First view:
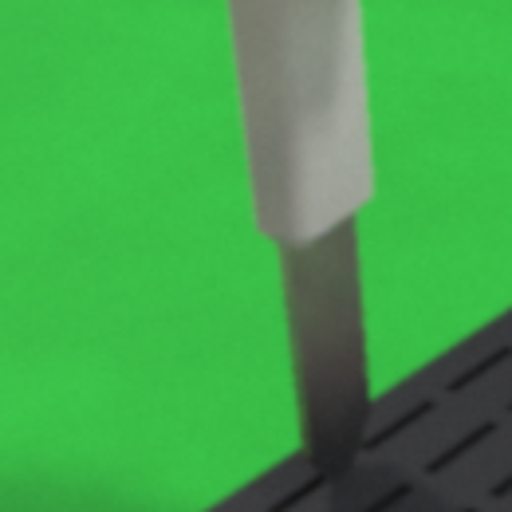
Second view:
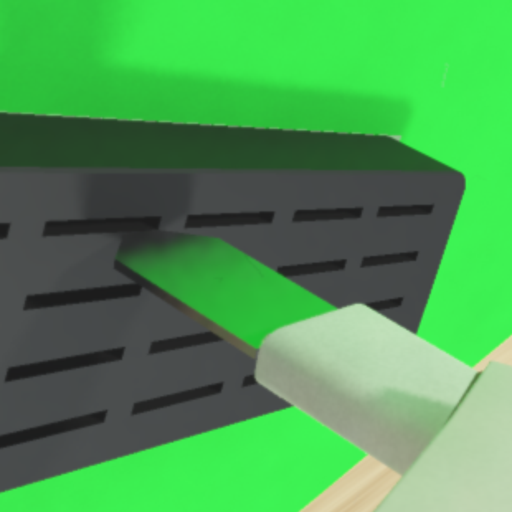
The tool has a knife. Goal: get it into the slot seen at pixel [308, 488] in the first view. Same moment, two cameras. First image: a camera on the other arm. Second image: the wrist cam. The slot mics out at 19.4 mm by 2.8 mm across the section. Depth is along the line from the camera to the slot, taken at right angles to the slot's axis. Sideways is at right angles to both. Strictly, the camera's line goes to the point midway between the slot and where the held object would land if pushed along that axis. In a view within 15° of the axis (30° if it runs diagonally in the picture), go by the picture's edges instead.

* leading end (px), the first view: (341, 474)
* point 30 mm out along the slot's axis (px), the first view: (288, 316)
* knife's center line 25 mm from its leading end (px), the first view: (327, 333)
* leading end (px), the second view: (139, 234)
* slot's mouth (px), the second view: (105, 225)
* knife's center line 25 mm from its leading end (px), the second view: (233, 292)
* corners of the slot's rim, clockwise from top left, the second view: (45, 221), (162, 216), (158, 230), (41, 236)
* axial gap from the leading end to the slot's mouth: 0.2 mm
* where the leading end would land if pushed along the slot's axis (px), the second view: (138, 234)
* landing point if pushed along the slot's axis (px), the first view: (342, 474)
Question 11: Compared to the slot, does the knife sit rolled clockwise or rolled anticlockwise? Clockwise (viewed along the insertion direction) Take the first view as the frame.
anticlockwise
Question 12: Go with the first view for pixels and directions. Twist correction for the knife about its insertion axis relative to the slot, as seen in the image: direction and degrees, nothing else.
clockwise 8°
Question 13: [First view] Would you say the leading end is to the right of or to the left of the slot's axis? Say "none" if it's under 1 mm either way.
right
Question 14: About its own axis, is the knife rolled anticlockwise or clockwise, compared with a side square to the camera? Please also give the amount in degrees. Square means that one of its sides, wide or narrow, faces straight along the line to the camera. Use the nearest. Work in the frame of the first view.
35° clockwise
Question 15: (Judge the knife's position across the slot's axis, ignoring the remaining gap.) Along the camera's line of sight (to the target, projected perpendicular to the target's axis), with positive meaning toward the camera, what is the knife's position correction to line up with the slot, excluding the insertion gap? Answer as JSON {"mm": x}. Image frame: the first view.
{"mm": 3.3}
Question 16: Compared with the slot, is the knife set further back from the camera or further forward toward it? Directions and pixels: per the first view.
Further back
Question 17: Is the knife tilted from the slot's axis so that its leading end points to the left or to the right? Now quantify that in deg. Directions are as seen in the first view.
0°
